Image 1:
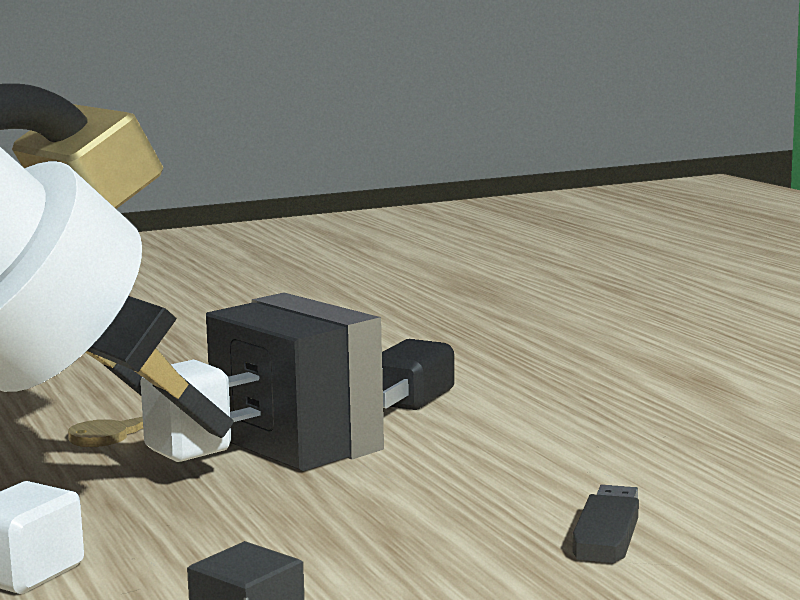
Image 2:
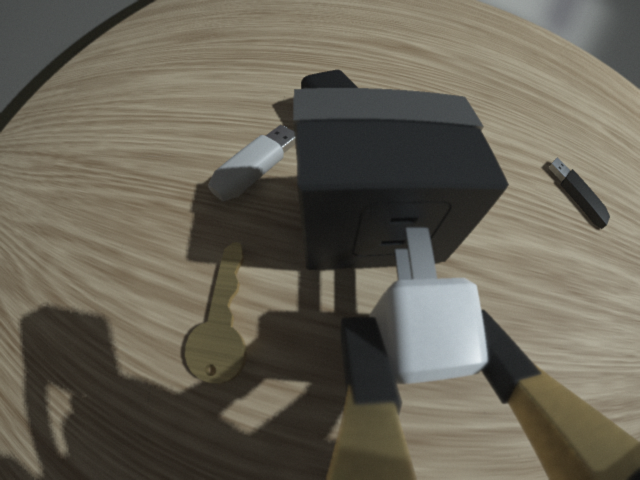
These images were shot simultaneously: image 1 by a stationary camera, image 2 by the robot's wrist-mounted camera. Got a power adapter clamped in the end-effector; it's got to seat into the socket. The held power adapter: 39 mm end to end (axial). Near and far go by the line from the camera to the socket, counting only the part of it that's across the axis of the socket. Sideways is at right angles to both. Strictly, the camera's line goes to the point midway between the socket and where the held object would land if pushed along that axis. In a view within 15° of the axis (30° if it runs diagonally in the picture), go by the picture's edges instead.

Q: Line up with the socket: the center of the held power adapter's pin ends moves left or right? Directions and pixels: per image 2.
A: left
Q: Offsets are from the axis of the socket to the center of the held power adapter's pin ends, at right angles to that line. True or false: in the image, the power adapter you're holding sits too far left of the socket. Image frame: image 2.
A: False
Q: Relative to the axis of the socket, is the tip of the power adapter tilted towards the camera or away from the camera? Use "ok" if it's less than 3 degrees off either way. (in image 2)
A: ok
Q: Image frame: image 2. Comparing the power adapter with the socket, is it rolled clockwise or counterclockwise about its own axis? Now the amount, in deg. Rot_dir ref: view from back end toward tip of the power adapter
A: 0.0 degrees
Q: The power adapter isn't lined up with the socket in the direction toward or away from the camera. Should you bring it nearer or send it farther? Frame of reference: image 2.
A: Nearer
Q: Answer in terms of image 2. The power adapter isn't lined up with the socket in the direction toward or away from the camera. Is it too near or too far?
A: Too far
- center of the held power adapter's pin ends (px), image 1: (255,393)
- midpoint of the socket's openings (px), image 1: (251,385)
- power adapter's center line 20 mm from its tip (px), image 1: (206,405)
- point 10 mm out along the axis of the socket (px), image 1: (228,391)
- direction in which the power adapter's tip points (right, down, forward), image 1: [0.77, -0.16, 0.61]
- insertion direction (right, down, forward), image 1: [0.74, -0.18, 0.65]
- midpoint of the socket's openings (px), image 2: (398,232)
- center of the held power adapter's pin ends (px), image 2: (409,239)
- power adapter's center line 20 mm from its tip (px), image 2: (419,307)
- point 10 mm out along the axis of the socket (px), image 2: (404,265)
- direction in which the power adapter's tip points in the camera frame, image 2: [0.00, -0.88, 0.47]
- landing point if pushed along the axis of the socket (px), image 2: (409,235)
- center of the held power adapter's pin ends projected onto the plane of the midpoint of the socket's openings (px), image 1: (258,392)
